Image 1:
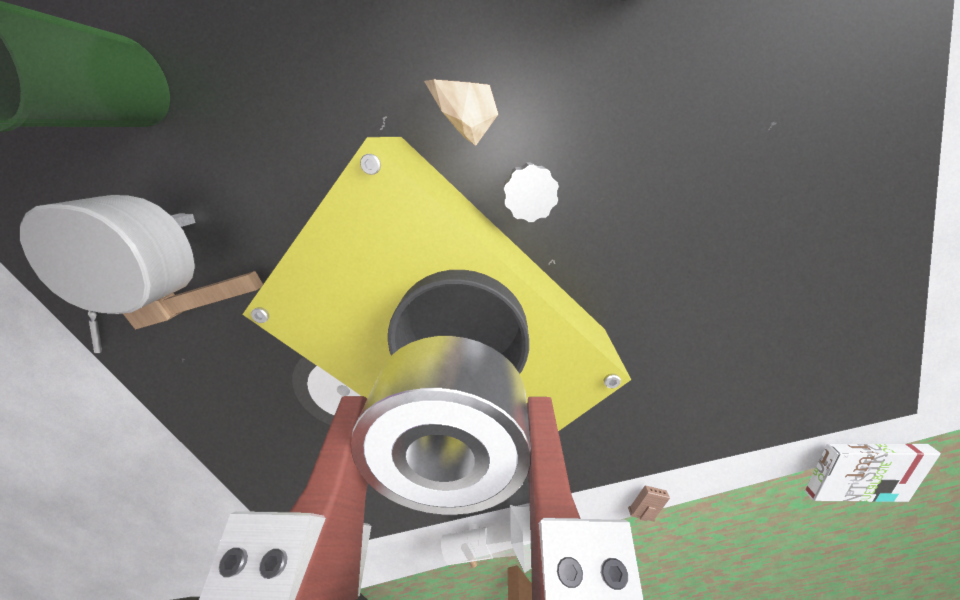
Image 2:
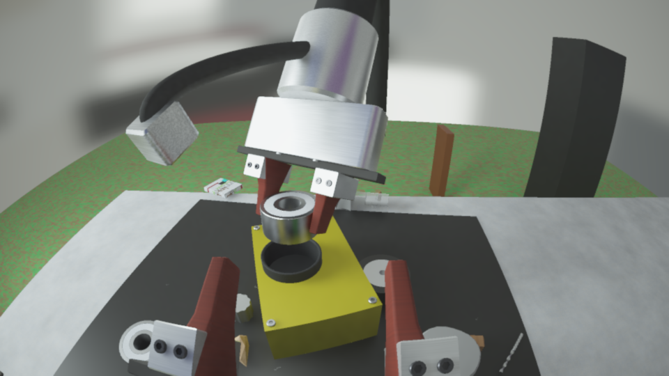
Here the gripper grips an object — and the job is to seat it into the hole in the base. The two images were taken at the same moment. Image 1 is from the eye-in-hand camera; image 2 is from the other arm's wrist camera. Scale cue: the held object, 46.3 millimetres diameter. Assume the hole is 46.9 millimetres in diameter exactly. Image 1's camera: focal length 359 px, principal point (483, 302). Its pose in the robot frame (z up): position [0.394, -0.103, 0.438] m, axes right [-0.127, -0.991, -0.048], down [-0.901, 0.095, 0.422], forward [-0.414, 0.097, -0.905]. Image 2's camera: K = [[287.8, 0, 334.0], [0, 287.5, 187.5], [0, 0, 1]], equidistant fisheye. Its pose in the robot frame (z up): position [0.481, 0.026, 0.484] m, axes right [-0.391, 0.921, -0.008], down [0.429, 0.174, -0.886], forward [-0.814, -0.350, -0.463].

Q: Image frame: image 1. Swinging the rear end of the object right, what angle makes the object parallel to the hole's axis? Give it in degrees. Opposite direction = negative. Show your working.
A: Leading end at (451, 399)
20 mm back along its center line: (441, 452)
If it were straight, that would be at (441, 450)
The difference has a component of 0.9 px right
At about 3.85 px/mm, that's 0.9 / 3.85 = 0.2 mm
Its rear end leans asin(0.2 / 20) = 1° that way, so its leading end points left
Answer: -1
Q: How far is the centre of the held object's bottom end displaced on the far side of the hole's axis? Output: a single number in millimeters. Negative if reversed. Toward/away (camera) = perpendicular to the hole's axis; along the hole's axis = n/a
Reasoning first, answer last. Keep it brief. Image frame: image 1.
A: Image 1: leading end at (451, 399), hole at (458, 346)
Image 2: leading end at (291, 227), hole at (290, 252)
Let g be the gap along the axis, d the offset away from image 1's camera, and s the offset to the right in image 1
s ≈ 1.2 mm
In image 1 it looks 16.3 mm out along the axis: 0.54 g + 0.84 d - 0.01 s = 16.3
In image 2 it looks 20.2 mm out along the axis: 0.77 g + 0.38 d + 0.51 s = 20.2
Solving: g = 23.2 mm, d = 4.5 mm
Answer: 4.5
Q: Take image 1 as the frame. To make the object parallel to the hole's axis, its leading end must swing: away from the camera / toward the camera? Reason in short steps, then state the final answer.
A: Leading end at (451, 399)
20 mm back along its center line: (441, 452)
If it were straight, that would be at (441, 450)
The difference has a component of 2.3 px away from the camera
At about 2.79 px/mm, that's 2.3 / 2.79 = 0.8 mm
Its rear end leans asin(0.8 / 20) = 2° that way, so its leading end points toward the camera
Answer: away
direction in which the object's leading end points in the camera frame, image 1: [0.04, -0.46, 0.89]
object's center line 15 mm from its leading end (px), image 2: (290, 211)
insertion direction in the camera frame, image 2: [0.01, 0.89, 0.46]
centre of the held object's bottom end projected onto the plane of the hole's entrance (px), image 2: (293, 249)
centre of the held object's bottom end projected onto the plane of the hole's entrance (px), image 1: (459, 357)
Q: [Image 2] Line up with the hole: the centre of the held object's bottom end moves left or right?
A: left
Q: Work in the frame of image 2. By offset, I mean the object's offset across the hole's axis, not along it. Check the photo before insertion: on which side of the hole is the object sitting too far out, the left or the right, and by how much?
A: The right, 2.8 mm
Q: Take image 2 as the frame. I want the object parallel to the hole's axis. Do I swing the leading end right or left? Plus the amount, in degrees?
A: 1° right
